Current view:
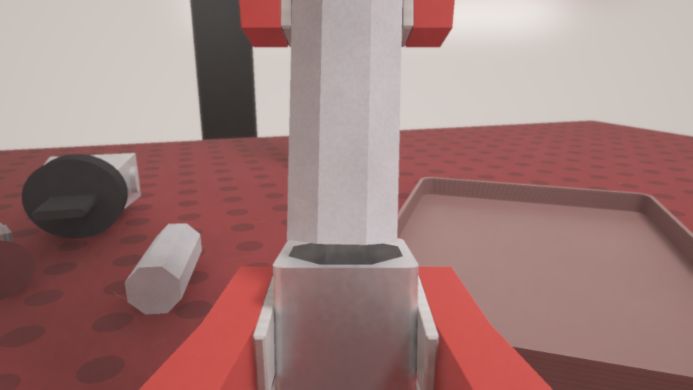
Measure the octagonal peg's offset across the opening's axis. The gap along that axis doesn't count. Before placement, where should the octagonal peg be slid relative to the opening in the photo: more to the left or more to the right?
It should be slid more to the right.

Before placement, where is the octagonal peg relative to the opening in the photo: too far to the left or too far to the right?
It's too far to the left.

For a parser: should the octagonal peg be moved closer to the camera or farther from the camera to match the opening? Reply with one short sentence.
It should be moved closer to the camera.

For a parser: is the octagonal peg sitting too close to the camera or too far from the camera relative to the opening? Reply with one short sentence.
It is too far from the camera.

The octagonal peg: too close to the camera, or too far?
Too far

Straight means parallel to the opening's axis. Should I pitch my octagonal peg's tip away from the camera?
Yes.

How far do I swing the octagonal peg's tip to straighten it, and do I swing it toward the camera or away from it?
6°, away from the camera
